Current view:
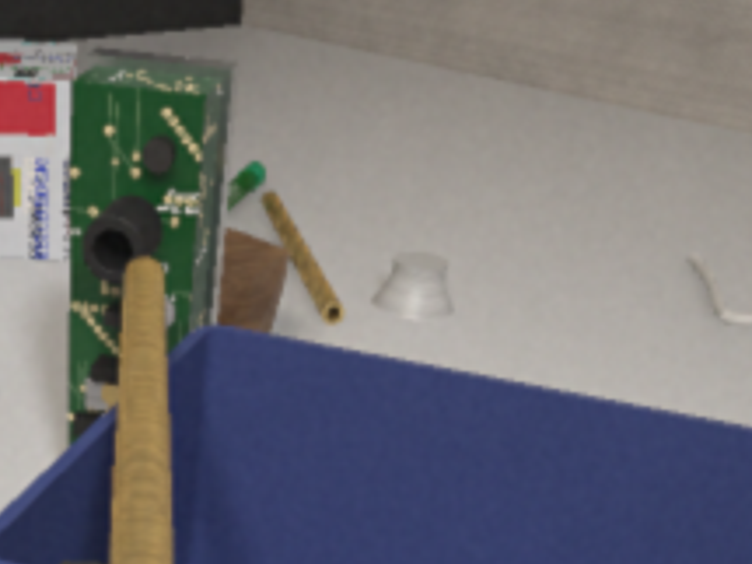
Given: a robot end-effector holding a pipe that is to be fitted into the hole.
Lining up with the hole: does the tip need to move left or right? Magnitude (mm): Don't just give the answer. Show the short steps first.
Tip at [144, 277], hole at [112, 250]
Gap along the axis ≈ 4.7 mm
Pushed straight in, it lands at [150, 270]
Its miss has a component of 37.7 px right
Scale that way ≈ 5.17 px/mm
Offset = 37.7 / 5.17 = 7.3 mm
Final answer: left, 7.3 mm
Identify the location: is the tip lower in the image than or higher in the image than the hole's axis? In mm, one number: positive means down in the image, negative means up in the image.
+3.0
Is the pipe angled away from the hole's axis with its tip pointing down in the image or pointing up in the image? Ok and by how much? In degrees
up, 1 deg
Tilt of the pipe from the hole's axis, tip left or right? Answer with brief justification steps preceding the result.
Tip at [144, 277]
50 mm back along its center line: [143, 386]
If it were straight, that would be at [67, 379]
The difference has a component of 73.8 px right
At about 6.4 px/mm, that's 73.8 / 6.4 = 11.5 mm
Its tail end leans asin(11.5 / 50) = 13° that way, so its tip points left
Final answer: left
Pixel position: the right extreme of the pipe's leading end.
[164, 277]
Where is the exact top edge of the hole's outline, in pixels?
[112, 229]
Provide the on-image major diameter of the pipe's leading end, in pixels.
41 px
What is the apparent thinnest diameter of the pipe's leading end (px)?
40 px
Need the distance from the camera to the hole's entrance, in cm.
23.3 cm
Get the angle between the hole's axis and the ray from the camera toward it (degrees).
22 deg
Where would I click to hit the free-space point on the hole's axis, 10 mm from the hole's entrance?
[98, 266]
